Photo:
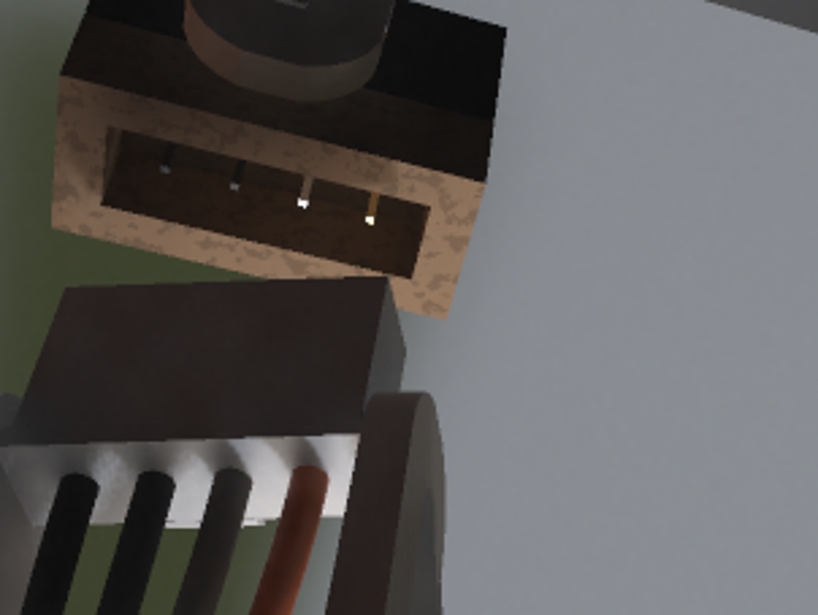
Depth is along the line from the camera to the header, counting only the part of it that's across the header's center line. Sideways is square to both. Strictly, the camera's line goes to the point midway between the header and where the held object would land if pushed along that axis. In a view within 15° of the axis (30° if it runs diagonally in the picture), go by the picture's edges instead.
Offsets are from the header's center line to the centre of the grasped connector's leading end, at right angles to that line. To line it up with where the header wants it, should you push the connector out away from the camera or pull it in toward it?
Pull in

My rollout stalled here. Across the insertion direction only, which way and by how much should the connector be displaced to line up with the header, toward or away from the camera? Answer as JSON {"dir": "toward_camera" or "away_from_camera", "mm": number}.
{"dir": "toward_camera", "mm": 2.3}

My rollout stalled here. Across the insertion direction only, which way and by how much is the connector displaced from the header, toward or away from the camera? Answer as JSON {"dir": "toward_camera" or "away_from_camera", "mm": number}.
{"dir": "away_from_camera", "mm": 2.3}

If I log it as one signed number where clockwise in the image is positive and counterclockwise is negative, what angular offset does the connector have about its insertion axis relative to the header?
-20.9°

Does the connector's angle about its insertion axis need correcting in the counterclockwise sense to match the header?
No.

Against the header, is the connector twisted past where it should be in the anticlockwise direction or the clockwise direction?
anticlockwise

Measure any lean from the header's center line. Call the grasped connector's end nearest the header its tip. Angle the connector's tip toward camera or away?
toward

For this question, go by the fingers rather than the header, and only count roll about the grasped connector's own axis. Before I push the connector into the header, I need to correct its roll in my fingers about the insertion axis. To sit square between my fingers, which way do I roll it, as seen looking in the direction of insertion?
Clockwise
